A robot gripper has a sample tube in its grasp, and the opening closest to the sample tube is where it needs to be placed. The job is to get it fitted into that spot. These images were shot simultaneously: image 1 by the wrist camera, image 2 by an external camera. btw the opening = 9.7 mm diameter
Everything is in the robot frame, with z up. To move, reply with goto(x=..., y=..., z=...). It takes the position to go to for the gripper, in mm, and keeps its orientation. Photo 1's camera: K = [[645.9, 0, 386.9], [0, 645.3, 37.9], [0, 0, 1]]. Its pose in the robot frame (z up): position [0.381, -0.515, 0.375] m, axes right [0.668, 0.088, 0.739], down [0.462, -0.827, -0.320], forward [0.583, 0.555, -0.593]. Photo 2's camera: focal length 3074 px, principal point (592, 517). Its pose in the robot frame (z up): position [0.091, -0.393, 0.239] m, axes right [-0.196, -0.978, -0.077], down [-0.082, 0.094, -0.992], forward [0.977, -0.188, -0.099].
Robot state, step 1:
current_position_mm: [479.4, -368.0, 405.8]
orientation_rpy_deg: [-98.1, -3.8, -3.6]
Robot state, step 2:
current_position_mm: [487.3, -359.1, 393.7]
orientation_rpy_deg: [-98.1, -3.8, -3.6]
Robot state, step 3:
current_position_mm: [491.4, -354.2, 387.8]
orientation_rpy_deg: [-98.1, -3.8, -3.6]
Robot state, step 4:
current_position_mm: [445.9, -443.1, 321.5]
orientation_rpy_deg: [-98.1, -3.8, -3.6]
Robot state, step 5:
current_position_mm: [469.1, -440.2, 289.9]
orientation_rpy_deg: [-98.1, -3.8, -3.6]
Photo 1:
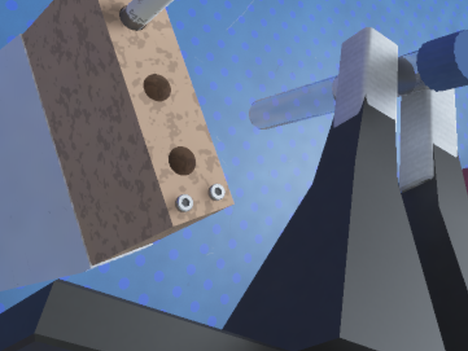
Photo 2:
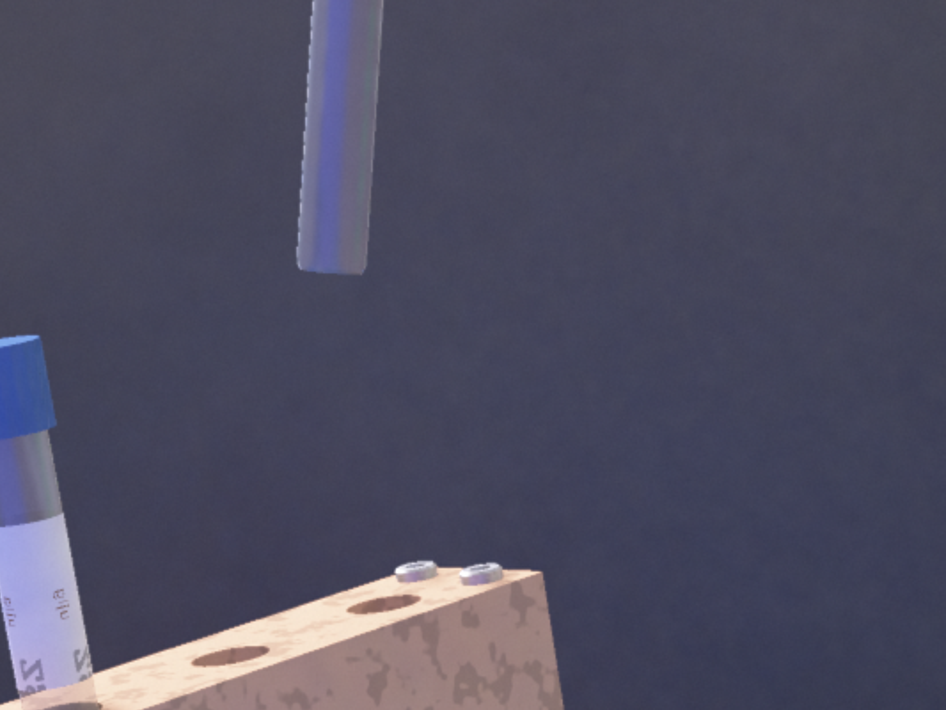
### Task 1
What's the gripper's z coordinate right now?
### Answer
289.9
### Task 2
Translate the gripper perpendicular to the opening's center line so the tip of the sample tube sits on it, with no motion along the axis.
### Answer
goto(x=469.2, y=-439.9, z=289.9)
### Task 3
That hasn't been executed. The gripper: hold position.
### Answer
goto(x=469.1, y=-440.2, z=289.9)
